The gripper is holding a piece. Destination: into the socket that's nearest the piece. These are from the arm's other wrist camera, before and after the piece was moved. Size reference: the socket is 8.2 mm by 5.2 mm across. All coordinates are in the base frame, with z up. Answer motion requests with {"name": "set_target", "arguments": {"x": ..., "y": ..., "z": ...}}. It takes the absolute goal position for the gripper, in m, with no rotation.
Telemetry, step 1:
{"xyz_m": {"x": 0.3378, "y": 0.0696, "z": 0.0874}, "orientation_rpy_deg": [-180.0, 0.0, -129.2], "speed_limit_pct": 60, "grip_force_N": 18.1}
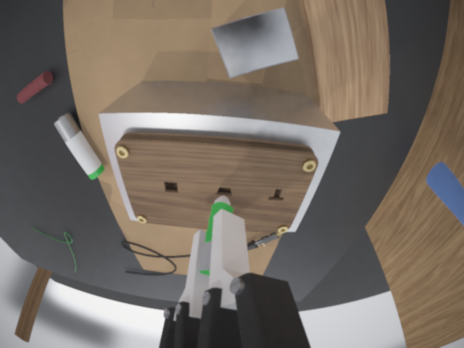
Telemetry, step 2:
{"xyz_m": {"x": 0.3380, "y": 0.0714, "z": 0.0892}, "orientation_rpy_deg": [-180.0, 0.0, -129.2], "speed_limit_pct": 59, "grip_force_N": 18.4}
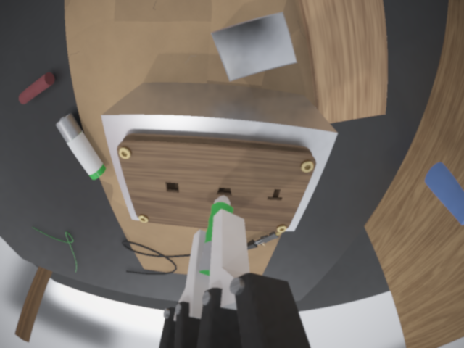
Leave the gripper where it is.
{"name": "set_target", "arguments": {"x": 0.3380, "y": 0.0714, "z": 0.0892}}
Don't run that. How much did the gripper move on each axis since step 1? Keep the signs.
{"x": 0.0002, "y": 0.0018, "z": 0.0018}
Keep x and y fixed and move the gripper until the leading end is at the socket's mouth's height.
{"name": "set_target", "arguments": {"x": 0.3380, "y": 0.0714, "z": 0.0849}}
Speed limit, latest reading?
59%
